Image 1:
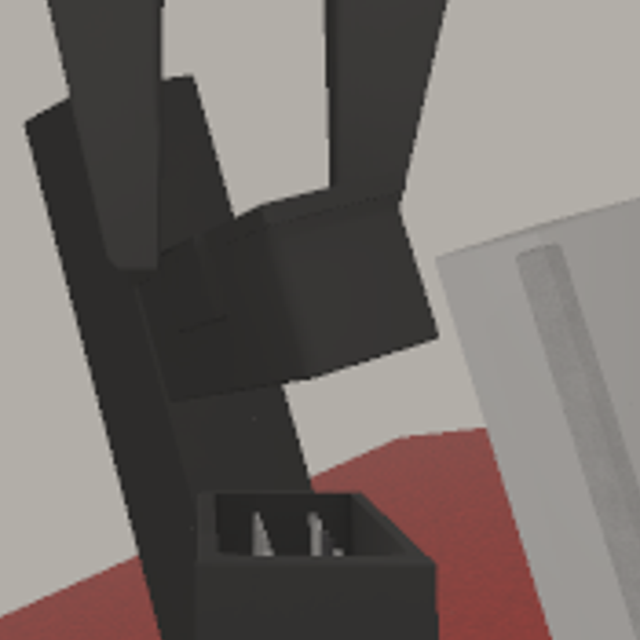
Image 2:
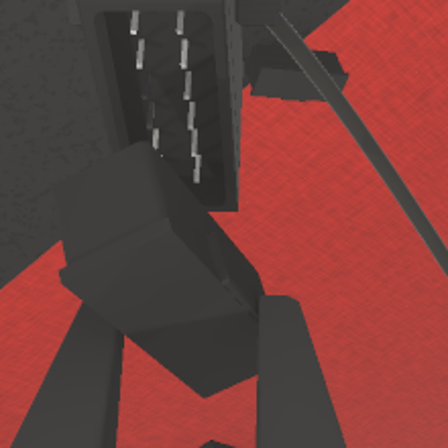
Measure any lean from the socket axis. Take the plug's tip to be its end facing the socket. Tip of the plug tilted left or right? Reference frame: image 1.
Right
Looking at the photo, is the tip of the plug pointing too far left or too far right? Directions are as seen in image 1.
It's pointing too far right.
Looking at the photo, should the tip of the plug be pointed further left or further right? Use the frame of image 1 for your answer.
It should be pointed further left.
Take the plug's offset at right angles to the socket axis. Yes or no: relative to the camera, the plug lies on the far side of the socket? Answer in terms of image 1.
Yes
